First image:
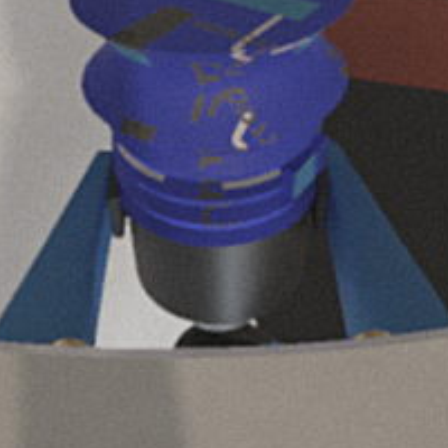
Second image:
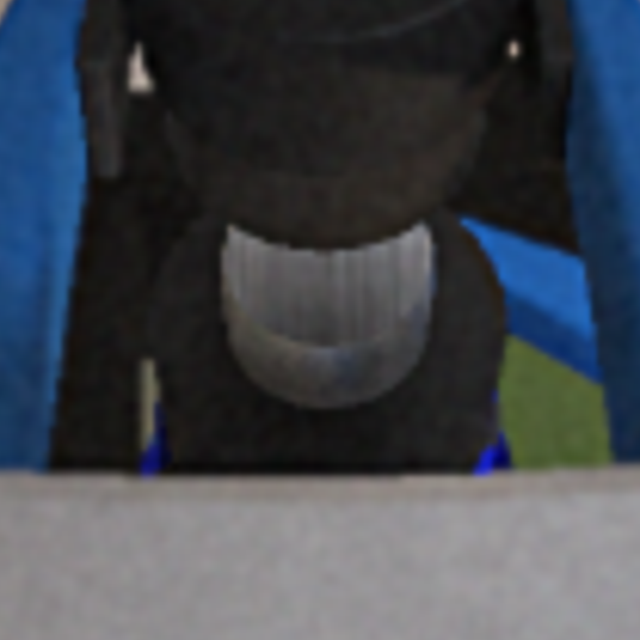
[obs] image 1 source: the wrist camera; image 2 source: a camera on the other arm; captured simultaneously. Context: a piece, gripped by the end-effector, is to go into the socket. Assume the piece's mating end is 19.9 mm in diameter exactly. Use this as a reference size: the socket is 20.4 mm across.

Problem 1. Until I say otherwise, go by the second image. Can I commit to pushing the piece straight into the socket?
Yes. It's lined up and straight, so guide it straight in.
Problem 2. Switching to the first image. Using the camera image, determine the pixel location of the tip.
(220, 297)
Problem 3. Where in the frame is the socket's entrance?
(222, 354)
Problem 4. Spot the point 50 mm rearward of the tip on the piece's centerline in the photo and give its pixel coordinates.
(215, 117)
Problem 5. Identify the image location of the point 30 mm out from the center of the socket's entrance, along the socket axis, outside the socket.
(219, 279)
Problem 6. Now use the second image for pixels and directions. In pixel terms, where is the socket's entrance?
(325, 120)
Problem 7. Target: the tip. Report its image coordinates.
(327, 257)
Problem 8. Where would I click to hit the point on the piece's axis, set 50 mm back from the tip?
(327, 454)
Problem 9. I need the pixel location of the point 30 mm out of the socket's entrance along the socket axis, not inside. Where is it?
(327, 286)
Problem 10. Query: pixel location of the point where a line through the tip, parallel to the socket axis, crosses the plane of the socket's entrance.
(326, 121)
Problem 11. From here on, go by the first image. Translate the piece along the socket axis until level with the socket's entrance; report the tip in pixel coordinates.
(222, 355)
